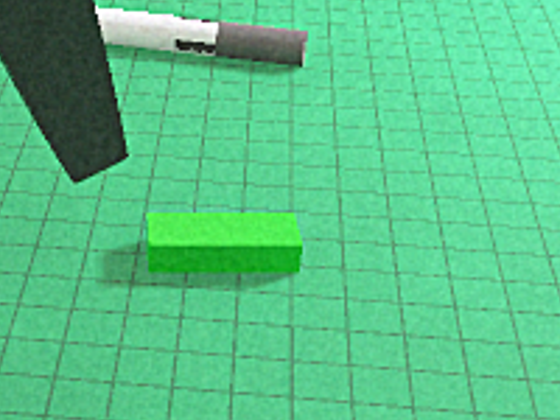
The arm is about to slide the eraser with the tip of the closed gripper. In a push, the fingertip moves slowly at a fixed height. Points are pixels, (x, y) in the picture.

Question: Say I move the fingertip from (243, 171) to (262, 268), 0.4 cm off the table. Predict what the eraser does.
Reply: It slides, and turns clockwise by about 60° (seen from above).
